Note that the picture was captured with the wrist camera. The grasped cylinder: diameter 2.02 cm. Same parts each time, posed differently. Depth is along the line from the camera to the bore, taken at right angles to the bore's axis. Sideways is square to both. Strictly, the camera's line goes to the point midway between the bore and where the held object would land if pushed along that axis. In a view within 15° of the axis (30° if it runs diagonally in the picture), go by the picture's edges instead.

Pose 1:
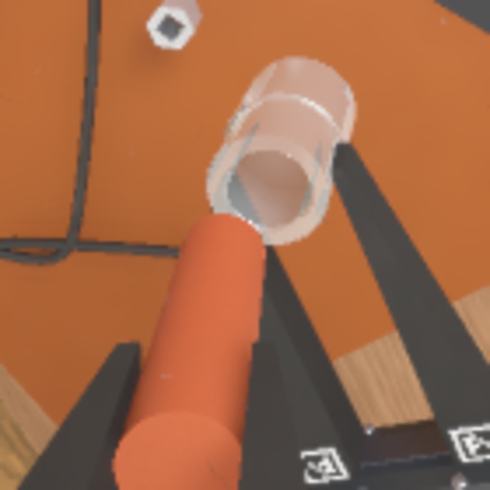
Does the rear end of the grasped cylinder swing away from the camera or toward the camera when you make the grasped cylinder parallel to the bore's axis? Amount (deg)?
10.1° away
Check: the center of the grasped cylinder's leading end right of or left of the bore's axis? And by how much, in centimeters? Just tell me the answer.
0.41 cm left
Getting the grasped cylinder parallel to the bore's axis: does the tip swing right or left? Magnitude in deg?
5.6° right

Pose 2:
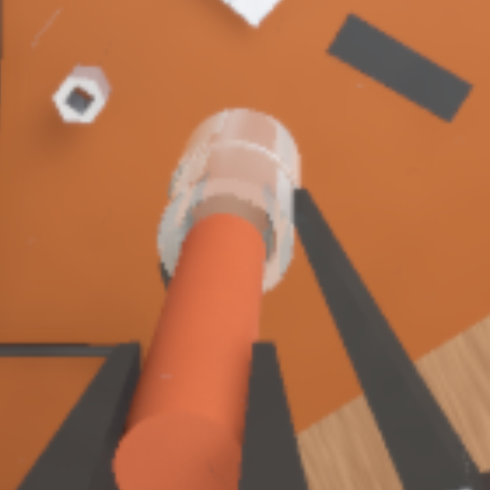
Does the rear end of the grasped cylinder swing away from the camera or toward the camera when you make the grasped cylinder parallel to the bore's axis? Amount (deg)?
0.0°
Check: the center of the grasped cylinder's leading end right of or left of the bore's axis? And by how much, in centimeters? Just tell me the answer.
0.00 cm
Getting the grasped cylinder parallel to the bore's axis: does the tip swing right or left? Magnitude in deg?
0.0°
